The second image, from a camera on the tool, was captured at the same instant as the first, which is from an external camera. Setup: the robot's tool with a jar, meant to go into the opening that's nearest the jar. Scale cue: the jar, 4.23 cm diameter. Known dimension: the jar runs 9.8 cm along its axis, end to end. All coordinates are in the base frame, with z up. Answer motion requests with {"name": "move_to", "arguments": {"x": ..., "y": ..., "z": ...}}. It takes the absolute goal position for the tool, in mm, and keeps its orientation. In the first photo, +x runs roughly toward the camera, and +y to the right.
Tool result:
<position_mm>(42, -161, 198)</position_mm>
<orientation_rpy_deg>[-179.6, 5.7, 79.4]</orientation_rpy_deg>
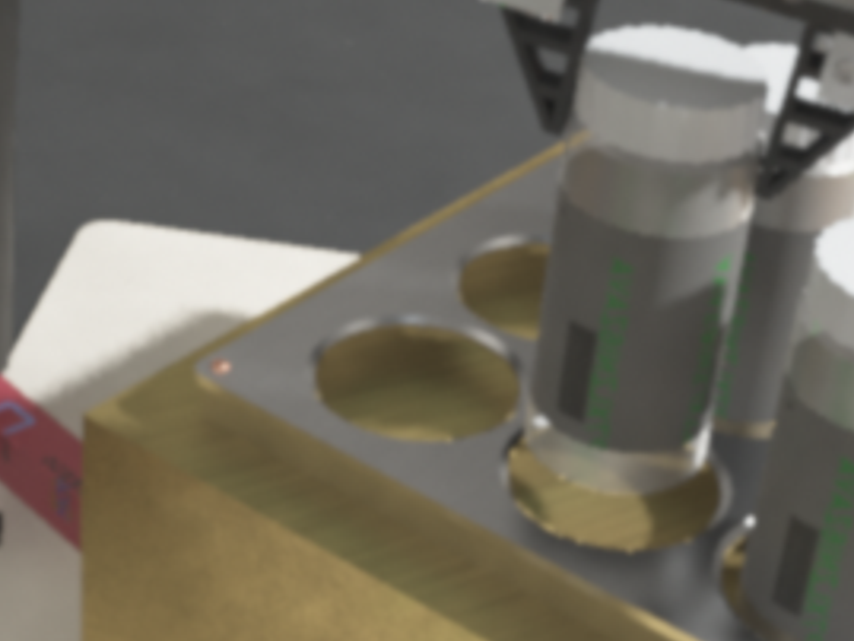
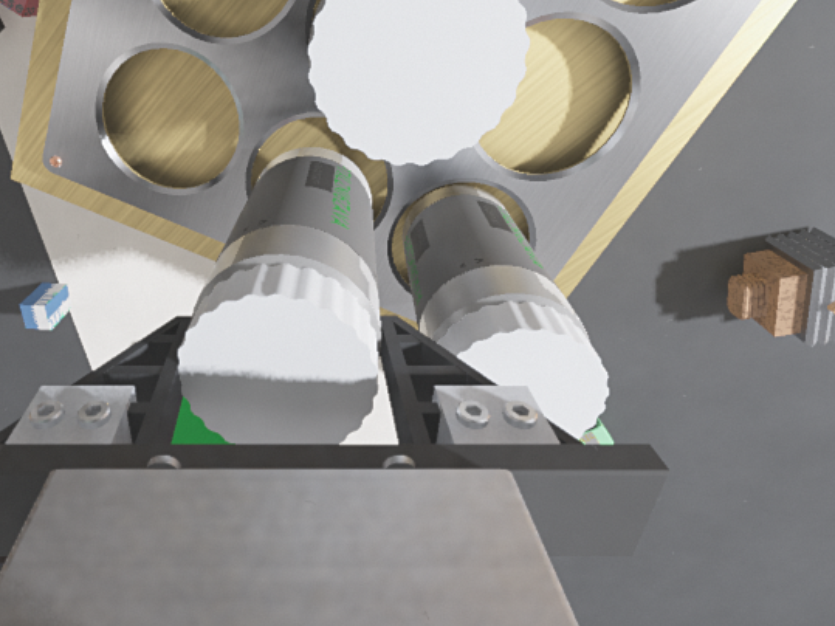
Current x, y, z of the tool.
(42, -161, 198)
